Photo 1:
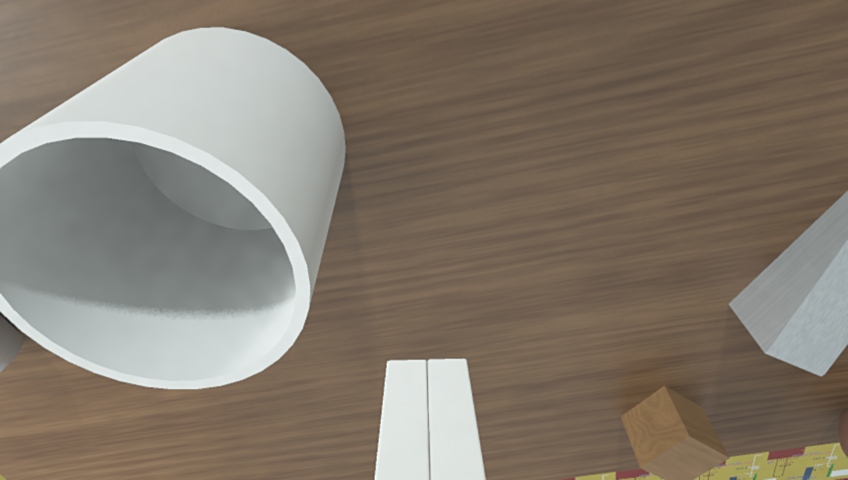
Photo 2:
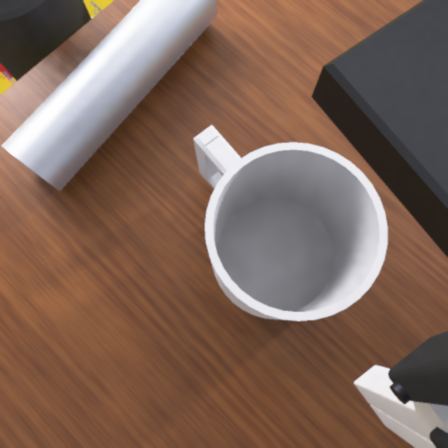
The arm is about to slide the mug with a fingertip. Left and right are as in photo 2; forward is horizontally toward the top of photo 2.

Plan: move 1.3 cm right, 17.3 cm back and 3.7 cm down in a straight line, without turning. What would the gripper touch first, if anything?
Nothing
